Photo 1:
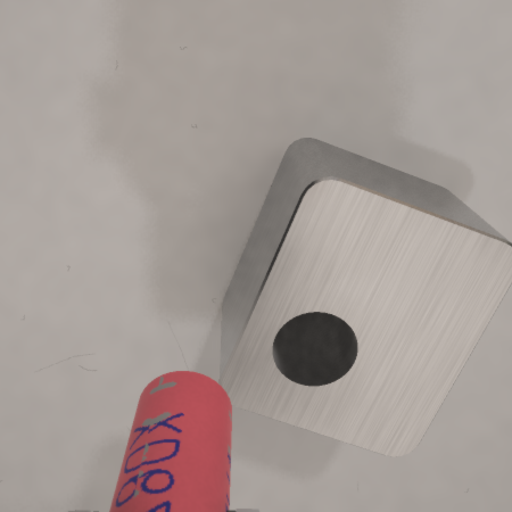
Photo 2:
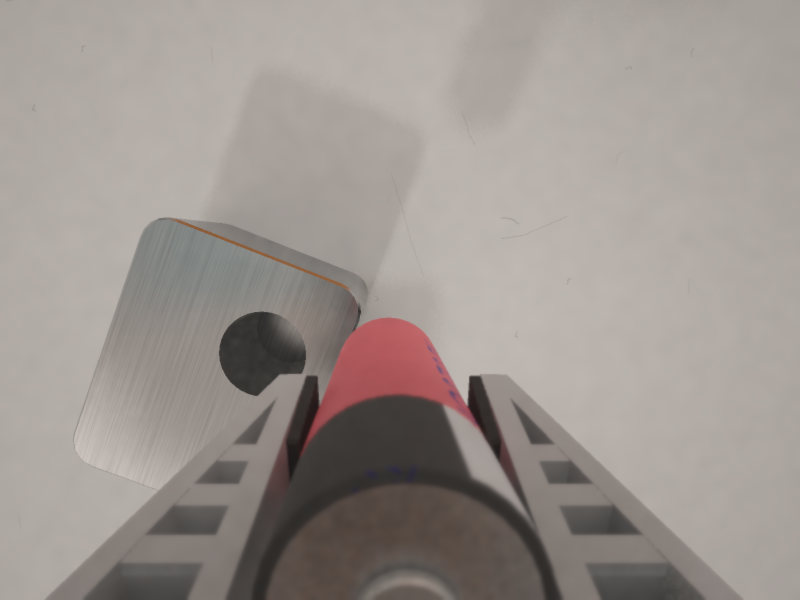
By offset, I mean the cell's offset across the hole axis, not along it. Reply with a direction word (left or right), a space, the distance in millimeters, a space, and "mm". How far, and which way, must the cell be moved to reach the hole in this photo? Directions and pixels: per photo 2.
left 31.5 mm

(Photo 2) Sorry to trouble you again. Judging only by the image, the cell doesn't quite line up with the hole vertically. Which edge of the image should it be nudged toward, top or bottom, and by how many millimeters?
Bottom, 1.9 mm

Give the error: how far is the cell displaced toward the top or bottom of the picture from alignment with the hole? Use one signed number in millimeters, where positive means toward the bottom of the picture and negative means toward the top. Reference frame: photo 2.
-1.9 mm

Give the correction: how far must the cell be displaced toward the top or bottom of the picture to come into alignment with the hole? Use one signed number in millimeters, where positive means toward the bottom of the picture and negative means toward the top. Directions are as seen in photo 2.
+1.9 mm
